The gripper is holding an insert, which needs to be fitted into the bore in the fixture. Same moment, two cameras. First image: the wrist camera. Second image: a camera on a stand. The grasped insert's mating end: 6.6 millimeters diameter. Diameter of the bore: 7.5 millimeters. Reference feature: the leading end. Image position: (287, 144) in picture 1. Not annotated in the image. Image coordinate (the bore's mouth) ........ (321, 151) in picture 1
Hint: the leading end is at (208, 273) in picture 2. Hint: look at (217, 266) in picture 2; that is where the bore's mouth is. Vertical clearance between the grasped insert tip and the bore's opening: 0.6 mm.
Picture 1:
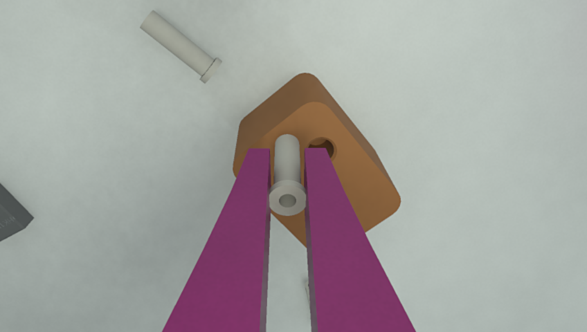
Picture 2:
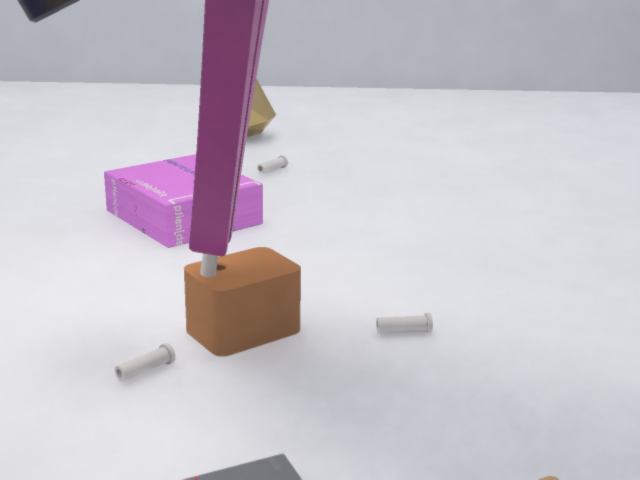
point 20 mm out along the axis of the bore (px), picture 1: (330, 186)
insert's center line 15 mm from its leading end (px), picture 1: (287, 176)
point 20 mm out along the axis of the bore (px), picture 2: (216, 223)
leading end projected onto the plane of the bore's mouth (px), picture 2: (208, 275)
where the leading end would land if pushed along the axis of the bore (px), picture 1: (287, 143)

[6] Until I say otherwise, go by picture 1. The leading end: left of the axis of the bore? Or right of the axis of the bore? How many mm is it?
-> 8.8 mm left

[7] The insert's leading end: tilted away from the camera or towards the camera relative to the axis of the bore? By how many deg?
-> 8 deg towards

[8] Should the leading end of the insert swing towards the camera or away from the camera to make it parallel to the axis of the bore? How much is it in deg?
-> 8 deg away

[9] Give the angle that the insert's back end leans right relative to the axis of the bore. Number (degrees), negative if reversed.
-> -4

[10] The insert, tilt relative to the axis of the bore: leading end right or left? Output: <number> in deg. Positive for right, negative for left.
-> 4

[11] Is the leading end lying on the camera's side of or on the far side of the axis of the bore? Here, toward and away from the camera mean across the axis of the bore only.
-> camera's side

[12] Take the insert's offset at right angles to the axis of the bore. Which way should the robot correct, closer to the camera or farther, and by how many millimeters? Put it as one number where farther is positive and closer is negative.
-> +4.4 mm

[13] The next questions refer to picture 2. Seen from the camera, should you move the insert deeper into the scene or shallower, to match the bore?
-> Deeper
